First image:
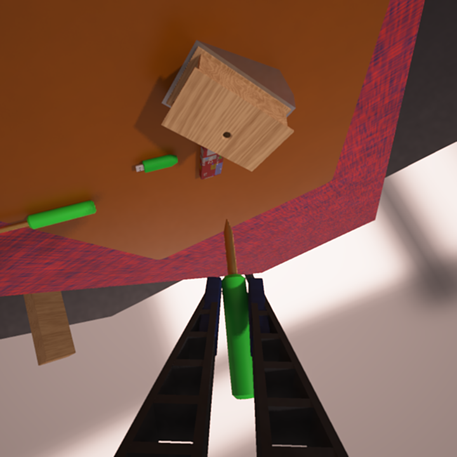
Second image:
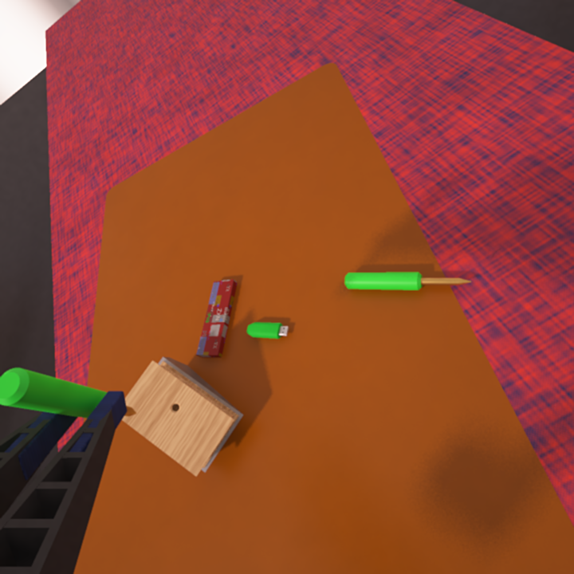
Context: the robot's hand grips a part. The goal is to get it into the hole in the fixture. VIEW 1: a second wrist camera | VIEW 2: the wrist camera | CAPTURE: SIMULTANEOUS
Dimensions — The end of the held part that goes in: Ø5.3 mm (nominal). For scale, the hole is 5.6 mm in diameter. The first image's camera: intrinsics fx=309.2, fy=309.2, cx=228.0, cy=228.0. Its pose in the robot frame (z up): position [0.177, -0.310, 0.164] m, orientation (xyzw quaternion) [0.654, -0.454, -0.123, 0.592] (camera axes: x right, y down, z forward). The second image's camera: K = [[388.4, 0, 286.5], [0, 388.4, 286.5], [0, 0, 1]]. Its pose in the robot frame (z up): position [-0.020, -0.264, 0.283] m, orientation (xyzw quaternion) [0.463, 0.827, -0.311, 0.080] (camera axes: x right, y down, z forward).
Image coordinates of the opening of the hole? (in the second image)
[175, 407]
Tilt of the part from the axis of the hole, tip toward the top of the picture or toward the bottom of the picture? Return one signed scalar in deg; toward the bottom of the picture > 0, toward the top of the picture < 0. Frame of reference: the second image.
14
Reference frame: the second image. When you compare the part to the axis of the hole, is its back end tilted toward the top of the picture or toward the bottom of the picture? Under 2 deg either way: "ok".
up
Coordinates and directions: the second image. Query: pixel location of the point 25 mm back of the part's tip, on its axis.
[111, 407]
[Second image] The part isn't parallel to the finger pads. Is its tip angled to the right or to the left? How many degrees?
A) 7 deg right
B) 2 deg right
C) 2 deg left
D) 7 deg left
A
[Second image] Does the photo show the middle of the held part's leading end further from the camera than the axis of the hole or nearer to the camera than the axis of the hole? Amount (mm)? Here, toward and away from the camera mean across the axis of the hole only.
0.8 mm further
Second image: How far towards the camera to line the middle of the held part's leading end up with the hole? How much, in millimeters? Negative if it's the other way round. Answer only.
0.8
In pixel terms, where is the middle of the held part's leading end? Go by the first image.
[226, 219]
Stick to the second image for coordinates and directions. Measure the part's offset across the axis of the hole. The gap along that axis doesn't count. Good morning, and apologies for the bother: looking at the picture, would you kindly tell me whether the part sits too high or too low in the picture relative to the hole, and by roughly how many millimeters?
Too high, by 4.0 mm
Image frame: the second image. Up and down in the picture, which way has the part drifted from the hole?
Up
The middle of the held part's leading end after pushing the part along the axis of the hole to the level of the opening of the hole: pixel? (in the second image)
[173, 402]
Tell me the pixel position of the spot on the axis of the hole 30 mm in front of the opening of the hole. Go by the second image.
[161, 412]
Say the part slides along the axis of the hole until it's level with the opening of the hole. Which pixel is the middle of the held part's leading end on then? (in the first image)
[229, 140]
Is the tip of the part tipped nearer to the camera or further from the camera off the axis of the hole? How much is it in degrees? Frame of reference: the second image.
4 deg nearer
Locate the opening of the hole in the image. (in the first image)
[226, 136]
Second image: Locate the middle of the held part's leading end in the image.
[135, 413]
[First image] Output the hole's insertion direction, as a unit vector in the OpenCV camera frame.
[0.03, -0.83, 0.56]
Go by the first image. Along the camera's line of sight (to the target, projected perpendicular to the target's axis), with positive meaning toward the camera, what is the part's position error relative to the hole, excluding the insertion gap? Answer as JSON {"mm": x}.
{"mm": -3.5}
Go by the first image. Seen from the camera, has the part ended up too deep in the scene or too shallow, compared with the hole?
Too deep
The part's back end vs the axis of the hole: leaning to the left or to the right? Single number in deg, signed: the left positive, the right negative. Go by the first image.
-8
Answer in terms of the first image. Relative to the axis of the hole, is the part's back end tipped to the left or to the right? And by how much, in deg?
8 deg right
